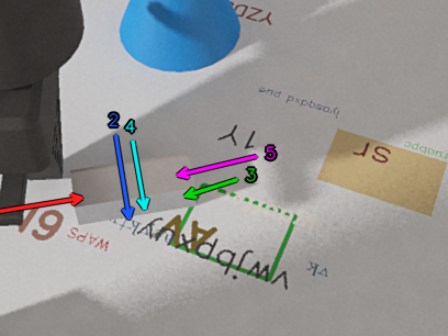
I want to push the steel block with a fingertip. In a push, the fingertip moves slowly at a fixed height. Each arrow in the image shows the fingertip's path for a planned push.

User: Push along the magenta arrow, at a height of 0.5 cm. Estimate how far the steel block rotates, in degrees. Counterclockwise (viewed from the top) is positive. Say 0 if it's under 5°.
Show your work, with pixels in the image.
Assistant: The push goes from [255, 156] to [178, 175].
In the image, it goes mostly left.
The center of mass is at [133, 188].
The push's line passes through the center of mass.
Pushing left, through the center of mass, slides it with almost no turn.
Answer: 0
